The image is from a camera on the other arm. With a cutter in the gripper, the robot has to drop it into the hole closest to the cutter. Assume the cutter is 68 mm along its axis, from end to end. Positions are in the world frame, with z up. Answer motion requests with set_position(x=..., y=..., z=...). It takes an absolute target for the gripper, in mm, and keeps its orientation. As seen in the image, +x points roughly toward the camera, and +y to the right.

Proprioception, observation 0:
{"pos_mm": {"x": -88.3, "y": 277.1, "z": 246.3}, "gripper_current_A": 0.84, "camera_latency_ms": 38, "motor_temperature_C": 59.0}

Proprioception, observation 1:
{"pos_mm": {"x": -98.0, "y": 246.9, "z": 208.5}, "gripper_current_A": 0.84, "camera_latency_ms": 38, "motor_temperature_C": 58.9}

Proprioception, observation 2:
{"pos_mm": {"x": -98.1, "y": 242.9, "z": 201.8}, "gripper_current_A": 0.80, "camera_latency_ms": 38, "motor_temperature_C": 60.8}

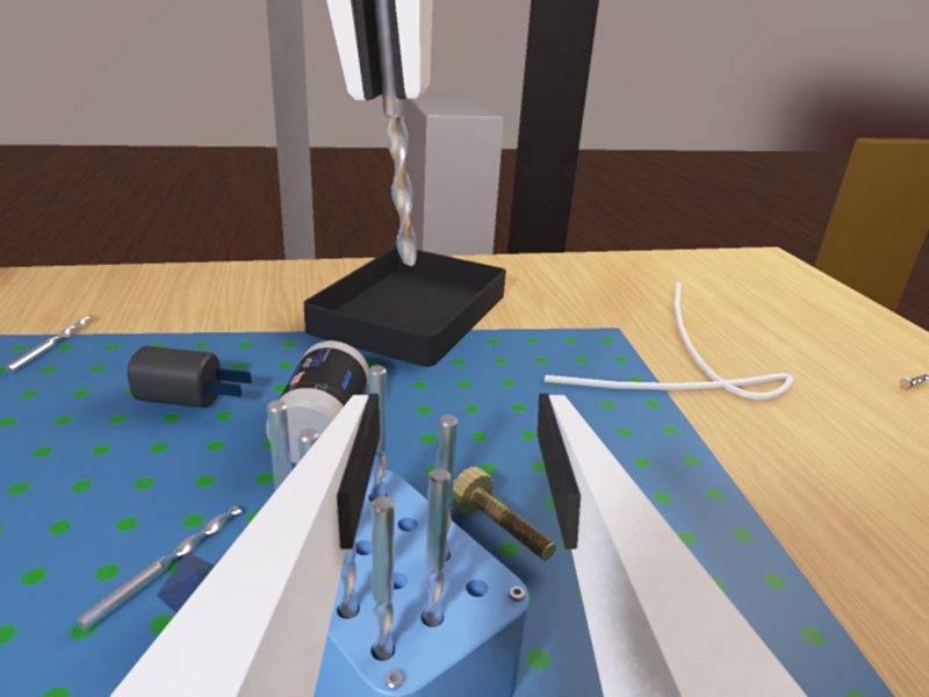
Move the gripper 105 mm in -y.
set_position(x=-98.1, y=137.9, z=201.8)

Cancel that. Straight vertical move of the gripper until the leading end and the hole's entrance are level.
set_position(x=-98.1, y=242.9, z=112.0)

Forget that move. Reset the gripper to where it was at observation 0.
set_position(x=-88.3, y=277.1, z=246.3)
